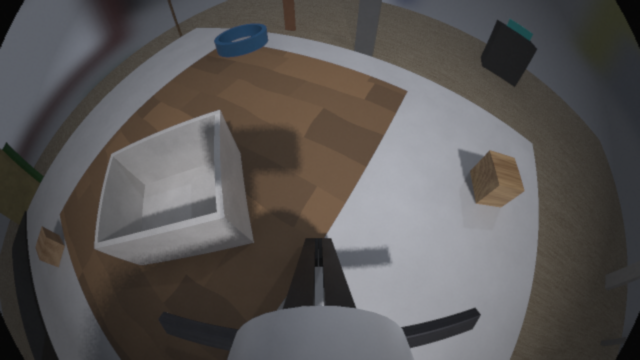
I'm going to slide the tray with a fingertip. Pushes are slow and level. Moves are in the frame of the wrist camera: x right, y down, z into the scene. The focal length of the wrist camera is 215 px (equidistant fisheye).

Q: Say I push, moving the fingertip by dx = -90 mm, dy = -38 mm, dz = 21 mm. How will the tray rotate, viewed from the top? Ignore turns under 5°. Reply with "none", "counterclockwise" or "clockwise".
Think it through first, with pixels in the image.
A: The push goes from (318, 241) to (211, 185).
In the image, it goes mostly left.
The center of mass is at (173, 198). Projected to the push's height, it's at (183, 206).
The push's line passes above the center of mass.
Pushing left, above the center of mass, turns it counterclockwise.
Answer: counterclockwise
